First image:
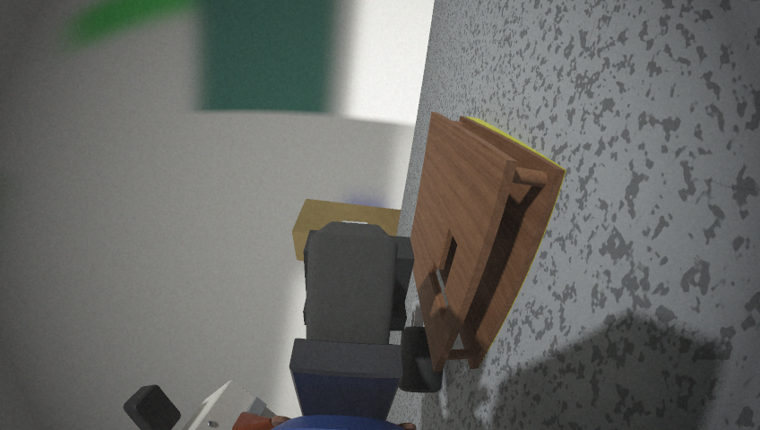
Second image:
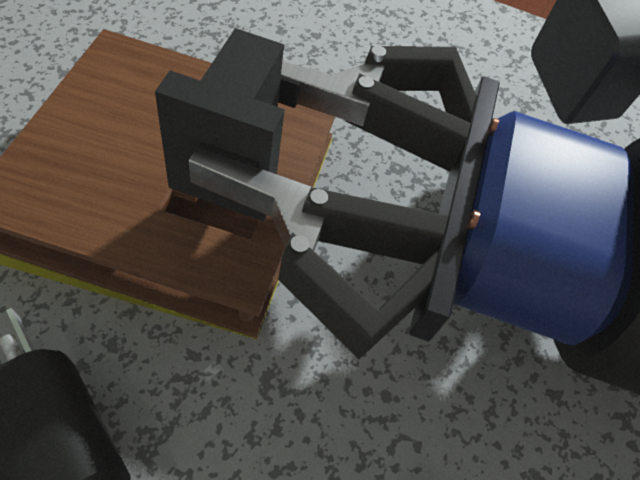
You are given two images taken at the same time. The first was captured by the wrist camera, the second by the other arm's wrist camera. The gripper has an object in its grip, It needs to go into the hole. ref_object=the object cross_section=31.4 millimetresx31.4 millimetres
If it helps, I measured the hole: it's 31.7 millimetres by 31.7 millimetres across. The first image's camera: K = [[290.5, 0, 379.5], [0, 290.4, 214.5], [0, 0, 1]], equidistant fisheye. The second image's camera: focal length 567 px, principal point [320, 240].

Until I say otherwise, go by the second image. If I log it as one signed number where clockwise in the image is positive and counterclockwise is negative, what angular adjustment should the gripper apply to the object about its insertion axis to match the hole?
-1.8°
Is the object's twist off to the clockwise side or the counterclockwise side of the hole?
clockwise
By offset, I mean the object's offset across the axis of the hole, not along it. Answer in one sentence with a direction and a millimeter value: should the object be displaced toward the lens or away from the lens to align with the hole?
It should be displaced 4.4 mm away from the lens.
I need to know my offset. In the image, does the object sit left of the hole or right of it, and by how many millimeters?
Right of it, 4.1 mm
